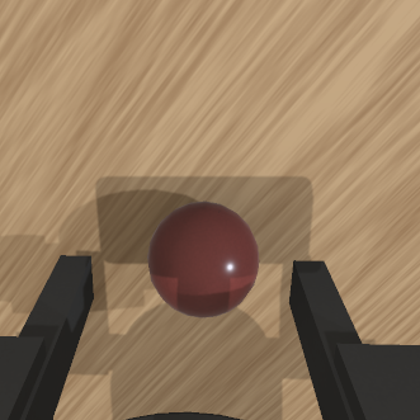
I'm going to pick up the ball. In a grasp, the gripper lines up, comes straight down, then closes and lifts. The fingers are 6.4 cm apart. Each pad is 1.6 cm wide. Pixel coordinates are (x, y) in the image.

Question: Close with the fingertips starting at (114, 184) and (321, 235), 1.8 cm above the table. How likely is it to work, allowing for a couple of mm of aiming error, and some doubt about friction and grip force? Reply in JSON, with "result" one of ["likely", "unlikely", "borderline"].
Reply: {"result": "borderline"}
